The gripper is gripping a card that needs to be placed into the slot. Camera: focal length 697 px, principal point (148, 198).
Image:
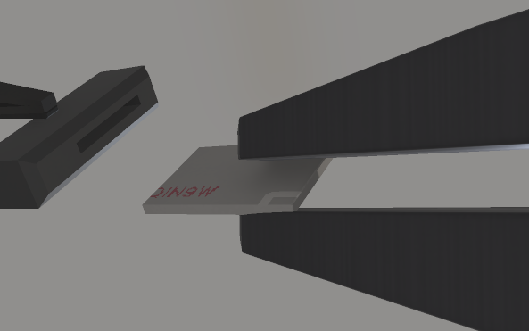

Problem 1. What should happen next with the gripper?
Shift the card 12.9 mm up in the image. Then slide it straight in.
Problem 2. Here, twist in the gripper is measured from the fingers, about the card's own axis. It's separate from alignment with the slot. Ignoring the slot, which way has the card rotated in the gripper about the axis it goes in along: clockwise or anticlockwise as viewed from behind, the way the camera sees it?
anticlockwise
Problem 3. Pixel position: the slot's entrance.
(110, 122)
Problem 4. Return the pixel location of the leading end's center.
(172, 178)
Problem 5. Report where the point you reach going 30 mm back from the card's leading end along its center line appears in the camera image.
(307, 175)
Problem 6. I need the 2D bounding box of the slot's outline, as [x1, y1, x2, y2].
[76, 94, 141, 153]
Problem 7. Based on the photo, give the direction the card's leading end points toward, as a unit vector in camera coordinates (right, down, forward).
[-0.80, 0.01, 0.60]
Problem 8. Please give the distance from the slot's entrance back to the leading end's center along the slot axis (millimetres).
15.5 mm
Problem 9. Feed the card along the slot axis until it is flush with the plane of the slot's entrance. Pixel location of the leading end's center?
(115, 180)
